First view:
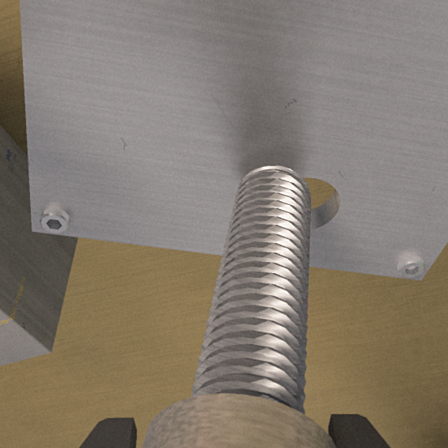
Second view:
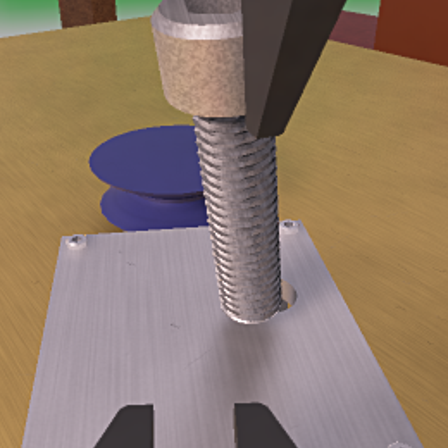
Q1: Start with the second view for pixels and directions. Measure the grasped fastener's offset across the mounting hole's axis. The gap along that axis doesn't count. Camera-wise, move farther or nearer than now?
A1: Farther
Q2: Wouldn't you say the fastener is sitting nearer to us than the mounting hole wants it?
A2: Yes
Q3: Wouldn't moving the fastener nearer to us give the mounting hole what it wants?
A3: No
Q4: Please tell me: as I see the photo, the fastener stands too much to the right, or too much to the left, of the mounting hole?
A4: Too much to the left
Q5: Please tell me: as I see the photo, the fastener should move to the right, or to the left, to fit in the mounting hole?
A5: To the right
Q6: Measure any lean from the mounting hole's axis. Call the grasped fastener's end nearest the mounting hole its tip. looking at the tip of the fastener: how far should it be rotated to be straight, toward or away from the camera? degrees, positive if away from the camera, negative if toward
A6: -11°
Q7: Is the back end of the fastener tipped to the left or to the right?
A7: left
